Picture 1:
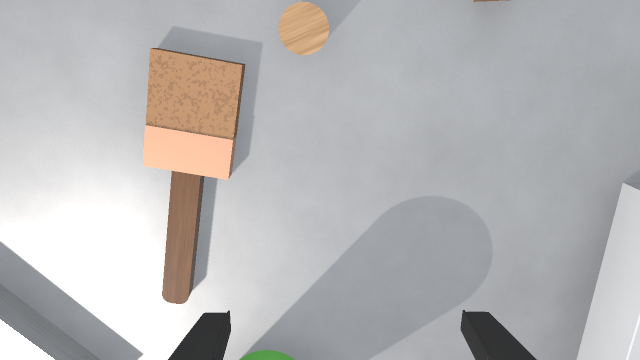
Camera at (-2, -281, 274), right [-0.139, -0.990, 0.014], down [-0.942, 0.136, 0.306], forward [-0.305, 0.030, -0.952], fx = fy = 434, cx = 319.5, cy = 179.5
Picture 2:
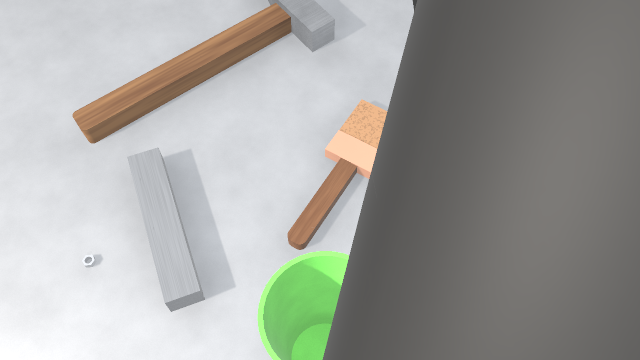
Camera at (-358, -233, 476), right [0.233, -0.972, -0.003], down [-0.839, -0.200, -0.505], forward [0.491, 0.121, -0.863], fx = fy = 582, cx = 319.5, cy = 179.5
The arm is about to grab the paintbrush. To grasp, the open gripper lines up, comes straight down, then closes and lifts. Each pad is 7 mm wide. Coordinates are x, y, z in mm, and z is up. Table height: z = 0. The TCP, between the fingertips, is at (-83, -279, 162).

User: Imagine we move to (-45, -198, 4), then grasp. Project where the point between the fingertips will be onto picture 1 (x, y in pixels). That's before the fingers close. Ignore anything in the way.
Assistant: (192, 131)

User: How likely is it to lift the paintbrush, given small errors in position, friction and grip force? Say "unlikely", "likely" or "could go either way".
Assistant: likely
